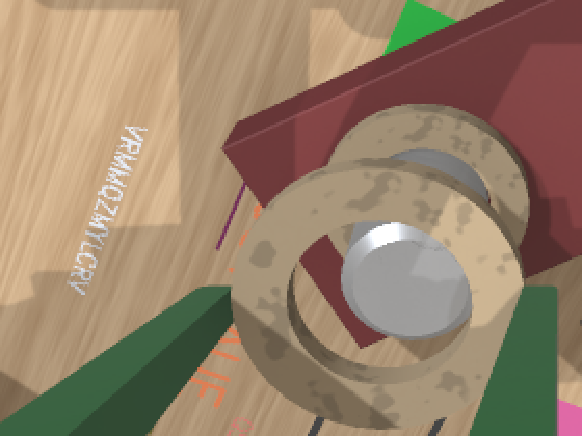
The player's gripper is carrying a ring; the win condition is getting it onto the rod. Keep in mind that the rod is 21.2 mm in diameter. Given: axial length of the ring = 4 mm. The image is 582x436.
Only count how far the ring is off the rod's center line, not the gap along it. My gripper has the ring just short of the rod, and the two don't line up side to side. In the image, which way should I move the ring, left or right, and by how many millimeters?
Right, 3.4 mm
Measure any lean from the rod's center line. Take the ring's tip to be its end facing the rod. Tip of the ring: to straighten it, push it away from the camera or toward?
Toward
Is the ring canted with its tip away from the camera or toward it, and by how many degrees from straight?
Tip away from the camera, 6°
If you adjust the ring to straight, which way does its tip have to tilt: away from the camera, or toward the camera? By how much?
Toward the camera, 6 degrees
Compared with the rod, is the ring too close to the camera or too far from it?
Too close
